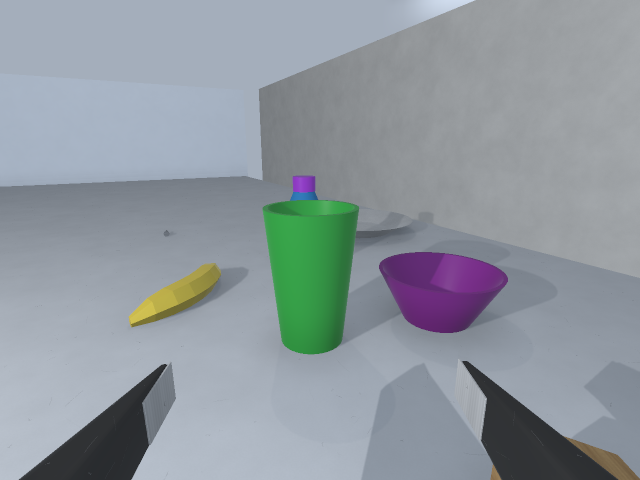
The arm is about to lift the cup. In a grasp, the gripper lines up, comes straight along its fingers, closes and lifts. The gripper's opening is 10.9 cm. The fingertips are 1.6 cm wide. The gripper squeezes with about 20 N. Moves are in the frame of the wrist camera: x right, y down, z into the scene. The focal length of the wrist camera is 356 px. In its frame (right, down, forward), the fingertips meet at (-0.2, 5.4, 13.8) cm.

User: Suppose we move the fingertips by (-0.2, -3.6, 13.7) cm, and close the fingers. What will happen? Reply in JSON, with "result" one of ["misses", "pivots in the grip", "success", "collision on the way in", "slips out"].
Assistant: {"result": "success"}
